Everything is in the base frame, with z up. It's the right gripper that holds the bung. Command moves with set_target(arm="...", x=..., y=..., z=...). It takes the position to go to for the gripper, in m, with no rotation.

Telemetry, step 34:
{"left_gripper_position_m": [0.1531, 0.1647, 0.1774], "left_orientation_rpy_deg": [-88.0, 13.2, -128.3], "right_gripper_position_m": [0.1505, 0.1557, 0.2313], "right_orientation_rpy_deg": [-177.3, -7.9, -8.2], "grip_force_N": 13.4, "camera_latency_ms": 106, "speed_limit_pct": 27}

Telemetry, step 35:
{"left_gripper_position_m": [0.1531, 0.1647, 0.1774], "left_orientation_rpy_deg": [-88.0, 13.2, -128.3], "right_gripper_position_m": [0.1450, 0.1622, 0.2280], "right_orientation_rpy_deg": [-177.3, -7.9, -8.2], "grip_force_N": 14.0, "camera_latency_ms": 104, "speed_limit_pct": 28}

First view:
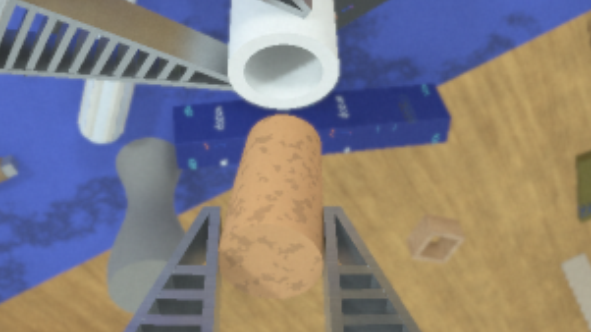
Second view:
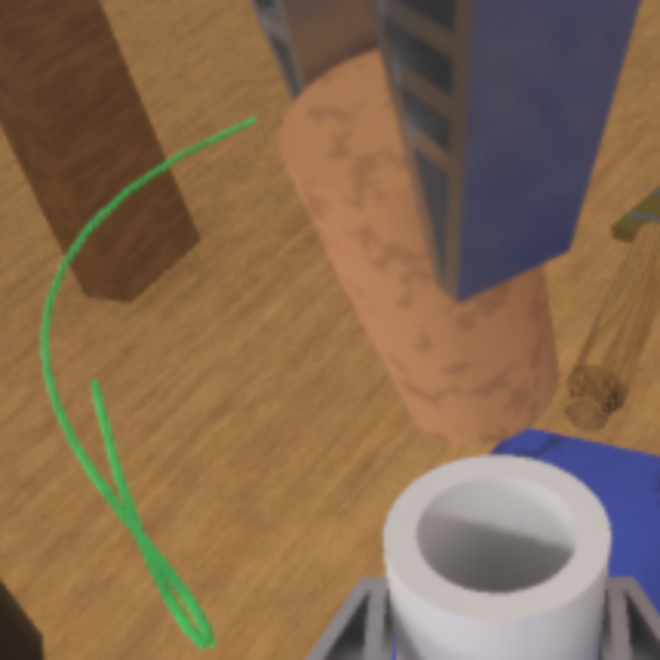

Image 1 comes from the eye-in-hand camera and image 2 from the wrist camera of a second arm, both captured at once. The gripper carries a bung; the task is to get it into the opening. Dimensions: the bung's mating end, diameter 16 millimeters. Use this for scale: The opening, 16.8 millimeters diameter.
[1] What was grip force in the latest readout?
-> 14.0 N
